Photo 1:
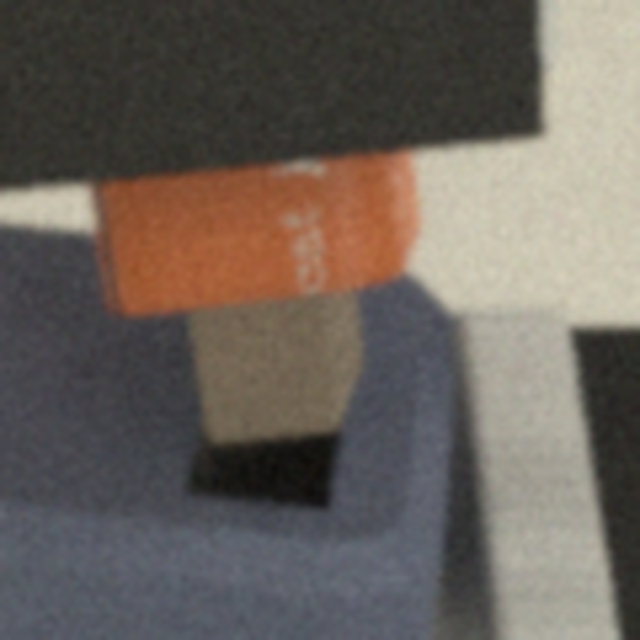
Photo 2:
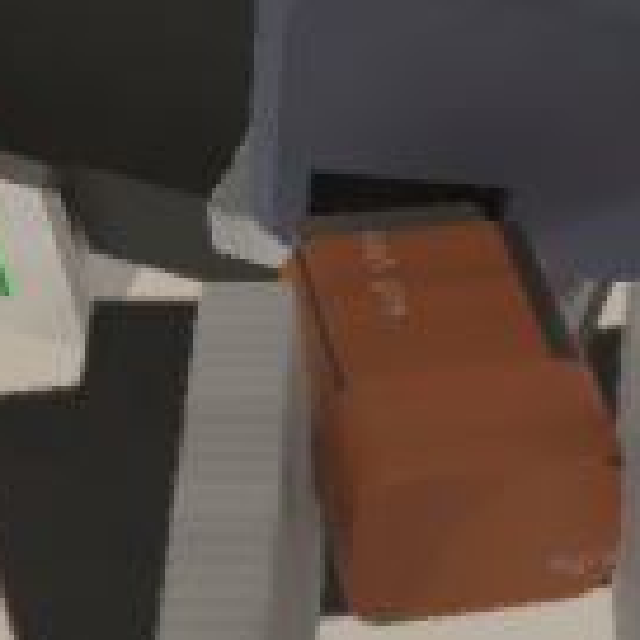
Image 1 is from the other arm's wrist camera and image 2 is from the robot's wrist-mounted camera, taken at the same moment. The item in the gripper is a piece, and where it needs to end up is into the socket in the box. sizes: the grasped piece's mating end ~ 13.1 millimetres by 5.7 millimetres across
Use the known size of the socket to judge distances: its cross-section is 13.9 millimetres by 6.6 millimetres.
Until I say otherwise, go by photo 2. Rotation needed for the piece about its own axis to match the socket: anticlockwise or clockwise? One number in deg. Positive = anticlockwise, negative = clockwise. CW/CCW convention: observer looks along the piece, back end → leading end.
1
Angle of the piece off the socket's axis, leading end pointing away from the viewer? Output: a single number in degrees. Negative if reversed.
13
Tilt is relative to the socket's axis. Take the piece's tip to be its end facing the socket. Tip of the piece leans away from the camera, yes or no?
Yes
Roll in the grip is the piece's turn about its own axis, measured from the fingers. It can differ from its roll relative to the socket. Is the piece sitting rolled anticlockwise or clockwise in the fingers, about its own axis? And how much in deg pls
Clockwise, 7 degrees
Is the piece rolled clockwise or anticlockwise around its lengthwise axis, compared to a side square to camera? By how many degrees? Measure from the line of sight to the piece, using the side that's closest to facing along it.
Clockwise, 19 degrees
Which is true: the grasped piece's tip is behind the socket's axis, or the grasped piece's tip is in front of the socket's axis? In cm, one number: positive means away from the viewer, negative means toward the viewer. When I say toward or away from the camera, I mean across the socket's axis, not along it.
0.08
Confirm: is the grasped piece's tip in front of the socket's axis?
No
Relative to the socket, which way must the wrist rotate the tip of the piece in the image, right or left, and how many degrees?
Right, 15 degrees
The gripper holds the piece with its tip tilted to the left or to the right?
The tip is tilted to the left.
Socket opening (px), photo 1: x=271, y=427
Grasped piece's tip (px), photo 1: x=291, y=402
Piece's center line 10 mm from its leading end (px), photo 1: x=260, y=188
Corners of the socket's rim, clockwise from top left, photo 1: x=220, y=352, x=352, y=367, x=329, y=512, x=182, y=494
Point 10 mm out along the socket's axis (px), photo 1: x=287, y=235
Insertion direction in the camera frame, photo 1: [-0.05, 0.87, 0.50]
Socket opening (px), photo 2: x=407, y=208
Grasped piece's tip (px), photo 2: x=382, y=241
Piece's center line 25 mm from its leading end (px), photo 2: x=476, y=502
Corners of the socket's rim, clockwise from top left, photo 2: x=310, y=169, x=512, y=188, x=500, y=244, x=305, y=227
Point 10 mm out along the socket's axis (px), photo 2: x=401, y=327
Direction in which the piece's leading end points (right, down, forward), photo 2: [-0.24, -0.70, 0.68]
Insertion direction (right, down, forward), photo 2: [0.03, -0.85, 0.52]
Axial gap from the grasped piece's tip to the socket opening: 0.24 cm
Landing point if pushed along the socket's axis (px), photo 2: x=383, y=213
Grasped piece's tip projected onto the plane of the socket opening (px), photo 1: x=287, y=446
